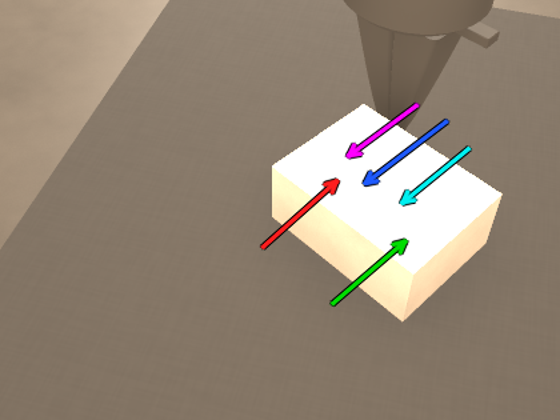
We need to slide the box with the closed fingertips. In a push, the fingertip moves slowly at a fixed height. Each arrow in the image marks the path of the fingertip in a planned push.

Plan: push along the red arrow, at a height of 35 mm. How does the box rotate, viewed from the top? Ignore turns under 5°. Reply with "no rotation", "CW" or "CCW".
CW
